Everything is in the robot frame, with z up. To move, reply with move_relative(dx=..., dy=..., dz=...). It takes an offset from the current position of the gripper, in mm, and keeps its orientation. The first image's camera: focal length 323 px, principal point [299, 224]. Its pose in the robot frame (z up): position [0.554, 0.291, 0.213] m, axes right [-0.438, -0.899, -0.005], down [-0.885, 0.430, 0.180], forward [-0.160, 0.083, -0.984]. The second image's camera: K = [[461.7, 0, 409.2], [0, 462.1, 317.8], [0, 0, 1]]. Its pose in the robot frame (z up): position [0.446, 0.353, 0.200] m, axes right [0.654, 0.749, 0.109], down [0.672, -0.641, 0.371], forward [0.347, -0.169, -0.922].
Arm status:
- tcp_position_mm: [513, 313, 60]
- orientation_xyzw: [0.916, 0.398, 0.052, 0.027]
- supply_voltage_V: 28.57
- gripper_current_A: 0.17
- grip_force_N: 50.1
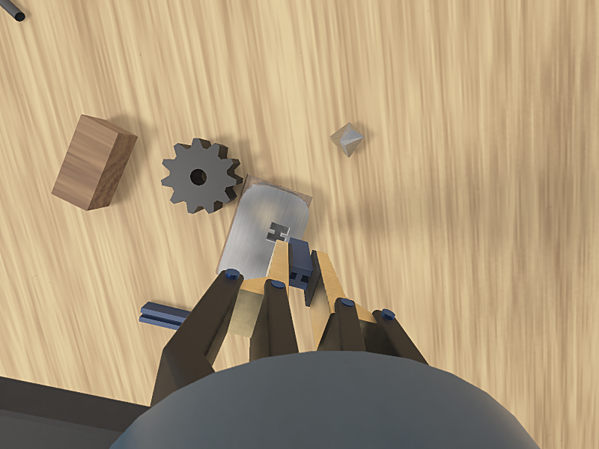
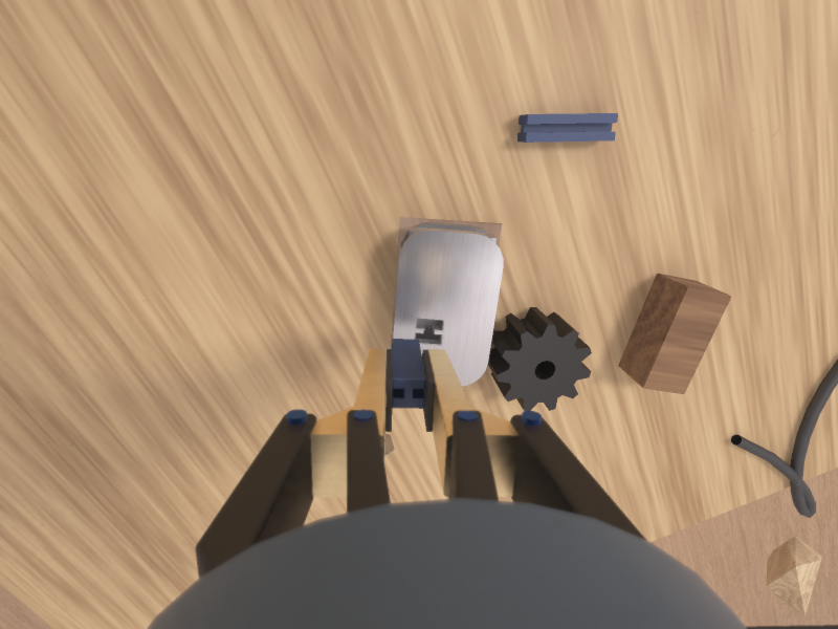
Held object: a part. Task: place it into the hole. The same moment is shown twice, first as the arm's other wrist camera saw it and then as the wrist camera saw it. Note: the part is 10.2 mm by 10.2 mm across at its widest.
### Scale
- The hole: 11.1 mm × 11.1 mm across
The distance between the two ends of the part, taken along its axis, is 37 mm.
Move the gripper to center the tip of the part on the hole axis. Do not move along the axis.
move_relative(dx=7, dy=7, dz=1)
